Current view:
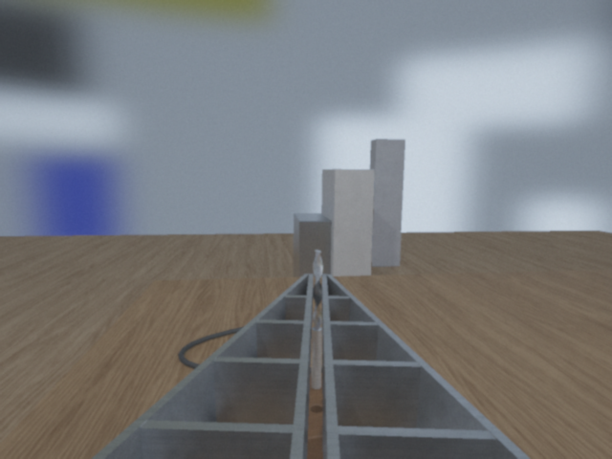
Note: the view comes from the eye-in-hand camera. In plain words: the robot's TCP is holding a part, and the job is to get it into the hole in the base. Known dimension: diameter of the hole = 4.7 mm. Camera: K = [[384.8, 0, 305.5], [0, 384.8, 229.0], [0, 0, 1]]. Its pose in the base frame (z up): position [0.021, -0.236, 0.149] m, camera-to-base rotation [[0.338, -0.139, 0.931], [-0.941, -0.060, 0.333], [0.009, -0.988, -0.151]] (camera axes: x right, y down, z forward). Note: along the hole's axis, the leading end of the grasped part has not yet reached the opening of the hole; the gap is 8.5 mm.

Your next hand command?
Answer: It's lined up and straight, so slide it straight in.
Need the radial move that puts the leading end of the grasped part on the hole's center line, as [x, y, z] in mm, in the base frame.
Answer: [0.5, -0.1, 0.0]
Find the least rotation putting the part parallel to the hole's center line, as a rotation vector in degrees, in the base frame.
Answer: [0, 0, 0]
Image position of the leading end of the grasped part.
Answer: [316, 387]
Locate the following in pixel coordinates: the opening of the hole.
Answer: [316, 408]
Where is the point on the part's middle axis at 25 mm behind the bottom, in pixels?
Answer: [317, 321]
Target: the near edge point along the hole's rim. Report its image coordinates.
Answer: [316, 412]
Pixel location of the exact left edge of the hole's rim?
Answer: [310, 408]
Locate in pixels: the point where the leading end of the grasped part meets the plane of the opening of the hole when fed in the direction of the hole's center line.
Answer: [315, 409]
